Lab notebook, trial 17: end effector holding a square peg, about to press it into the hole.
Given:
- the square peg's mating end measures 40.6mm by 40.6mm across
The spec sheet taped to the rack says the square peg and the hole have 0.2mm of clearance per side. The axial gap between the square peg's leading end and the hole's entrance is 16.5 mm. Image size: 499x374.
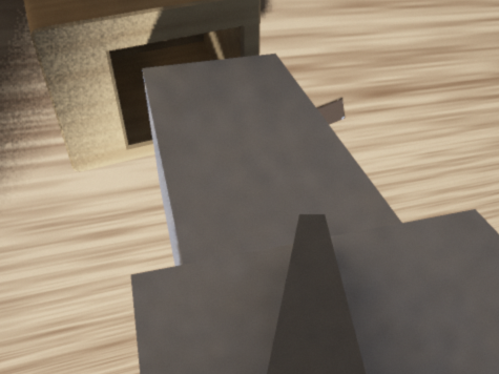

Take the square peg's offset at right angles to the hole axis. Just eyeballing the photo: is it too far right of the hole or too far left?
It's too far right.
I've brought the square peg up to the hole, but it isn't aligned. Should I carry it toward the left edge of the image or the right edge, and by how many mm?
The left edge, 6.1 mm
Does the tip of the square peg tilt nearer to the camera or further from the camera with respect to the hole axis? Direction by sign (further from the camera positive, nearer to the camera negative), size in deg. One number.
19
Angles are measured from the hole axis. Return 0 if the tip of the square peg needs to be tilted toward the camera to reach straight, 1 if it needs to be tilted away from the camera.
0
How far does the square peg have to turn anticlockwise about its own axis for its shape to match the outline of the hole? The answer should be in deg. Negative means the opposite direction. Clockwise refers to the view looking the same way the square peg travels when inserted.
2
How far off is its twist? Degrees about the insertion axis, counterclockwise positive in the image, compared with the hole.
-2
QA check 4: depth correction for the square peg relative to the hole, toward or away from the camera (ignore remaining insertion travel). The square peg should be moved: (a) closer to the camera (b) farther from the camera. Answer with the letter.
a
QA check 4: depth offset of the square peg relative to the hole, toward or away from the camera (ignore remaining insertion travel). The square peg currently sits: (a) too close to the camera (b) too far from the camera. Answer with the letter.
b
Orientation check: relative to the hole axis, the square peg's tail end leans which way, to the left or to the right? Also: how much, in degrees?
1° left
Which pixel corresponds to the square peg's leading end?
(216, 120)
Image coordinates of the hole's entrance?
(182, 90)
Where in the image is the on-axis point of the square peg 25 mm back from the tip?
(230, 157)
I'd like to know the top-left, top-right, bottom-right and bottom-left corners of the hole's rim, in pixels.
(109, 52), (241, 28), (242, 121), (129, 147)
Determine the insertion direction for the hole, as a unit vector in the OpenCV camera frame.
[-0.37, -0.71, 0.60]
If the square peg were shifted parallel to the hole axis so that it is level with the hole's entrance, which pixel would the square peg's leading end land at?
(201, 88)
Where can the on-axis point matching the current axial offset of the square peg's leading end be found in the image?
(196, 123)
